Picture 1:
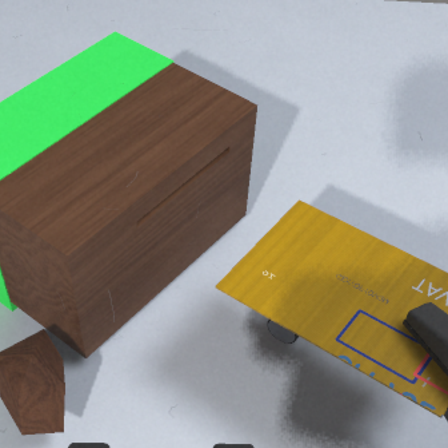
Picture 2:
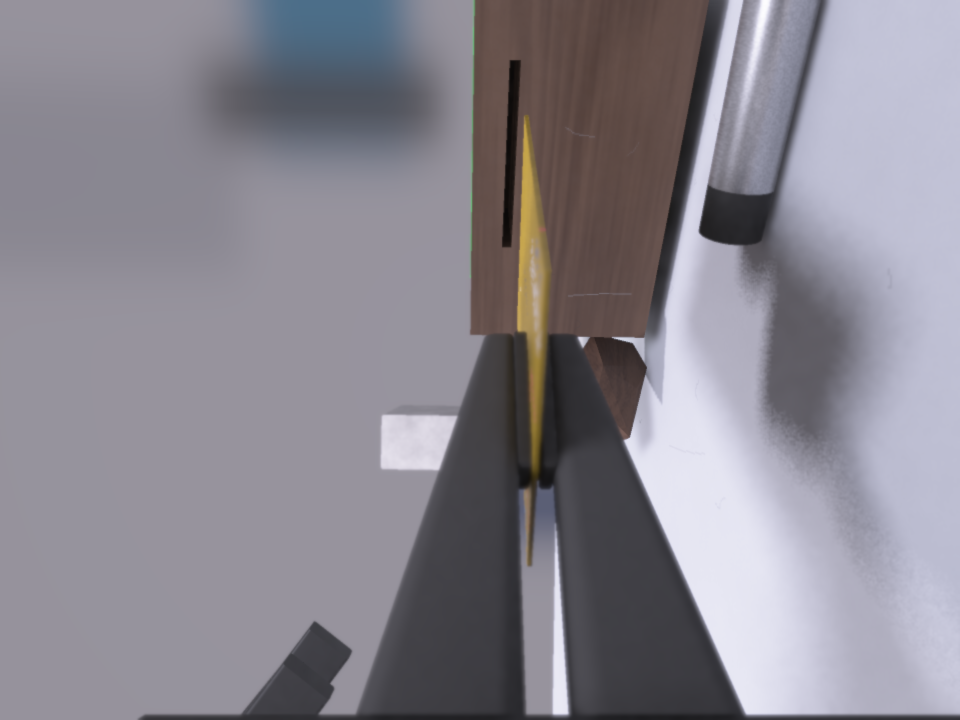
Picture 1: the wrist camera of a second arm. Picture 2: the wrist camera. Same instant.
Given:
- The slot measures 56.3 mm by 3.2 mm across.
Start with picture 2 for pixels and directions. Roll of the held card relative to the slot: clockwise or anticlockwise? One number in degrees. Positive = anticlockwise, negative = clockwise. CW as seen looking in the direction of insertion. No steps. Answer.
1
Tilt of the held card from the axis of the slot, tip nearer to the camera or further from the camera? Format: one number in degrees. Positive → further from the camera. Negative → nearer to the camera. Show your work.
Tip at [522, 225]
50 mm back along its center line: [528, 320]
If it were straight, that would be at [536, 327]
The difference has a component of 8.1 px nearer to the camera
At about 4.44 px/mm, that's 8.1 / 4.44 = 1.8 mm
Its tail end leans asin(1.8 / 50) = 2° that way, so its tip points further from the camera
Final answer: 2
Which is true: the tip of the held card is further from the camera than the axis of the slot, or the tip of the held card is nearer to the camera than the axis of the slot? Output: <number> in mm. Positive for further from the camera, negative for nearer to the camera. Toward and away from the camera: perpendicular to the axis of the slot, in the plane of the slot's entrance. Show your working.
Picture 2: tip at [522, 225], slot at [510, 161]
Picture 1: tip at [258, 241], slot at [185, 185]
Let g be the gap along the axis, d the offset away from picture 2's camera, and s the offset to the right in picture 2
s ≈ 0.9 mm
In picture 2 it looks 15.9 mm out along the axis: 0.3 g + 0.95 d - 0.01 s = 15.9
In picture 1 it looks 33.6 mm out along the axis: 0.88 g - 0.24 d + 0.41 s = 33.6
Solving: g = 39.0 mm, d = 4.4 mm
Final answer: 4.4
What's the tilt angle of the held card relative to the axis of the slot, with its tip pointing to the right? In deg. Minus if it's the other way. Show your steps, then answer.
Tip at [522, 225]
50 mm back along its center line: [528, 320]
If it were straight, that would be at [536, 327]
The difference has a component of 6.4 px to the left
At about 5.23 px/mm, that's 6.4 / 5.23 = 1.2 mm
Its tail end leans asin(1.2 / 50) = 1° that way, so its tip points to the right
Final answer: 1
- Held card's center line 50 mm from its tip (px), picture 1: [379, 305]
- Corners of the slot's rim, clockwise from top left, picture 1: [136, 221], [230, 145], [229, 152], [136, 227]
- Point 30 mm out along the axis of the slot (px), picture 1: [247, 221]
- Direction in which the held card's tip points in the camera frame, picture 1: [-0.79, -0.48, 0.39]
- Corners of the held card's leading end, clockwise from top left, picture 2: [524, 121], [528, 121], [520, 313], [517, 313]
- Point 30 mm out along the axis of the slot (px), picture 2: [515, 197]
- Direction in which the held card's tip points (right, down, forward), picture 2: [0.03, -0.54, 0.84]
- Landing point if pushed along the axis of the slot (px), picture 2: [515, 175]
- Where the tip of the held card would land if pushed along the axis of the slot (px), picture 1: [178, 194]
